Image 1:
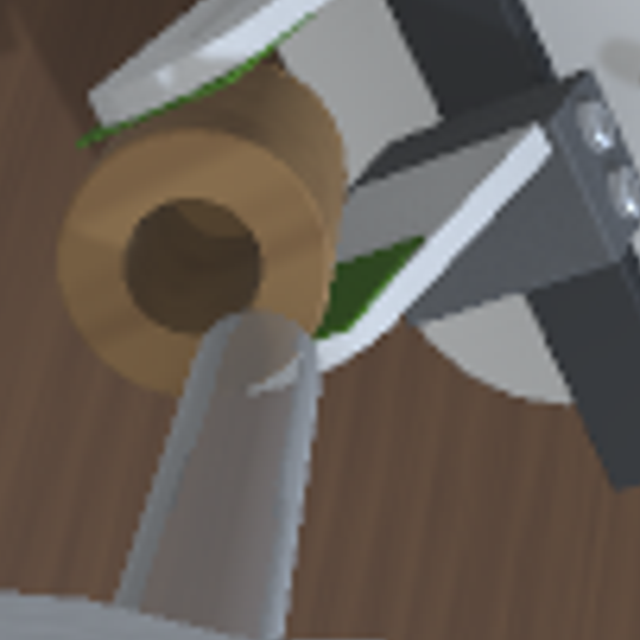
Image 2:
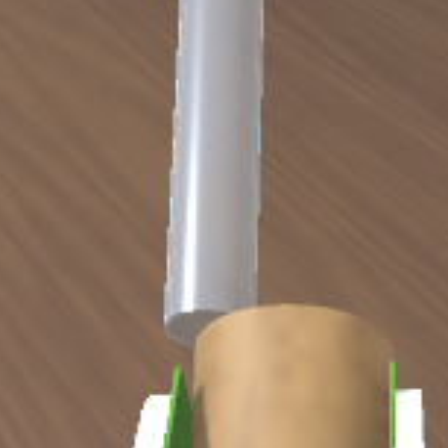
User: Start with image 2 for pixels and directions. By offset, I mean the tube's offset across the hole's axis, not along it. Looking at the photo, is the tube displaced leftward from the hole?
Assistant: Yes

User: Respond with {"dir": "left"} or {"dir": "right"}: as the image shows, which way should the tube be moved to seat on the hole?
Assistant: {"dir": "right"}
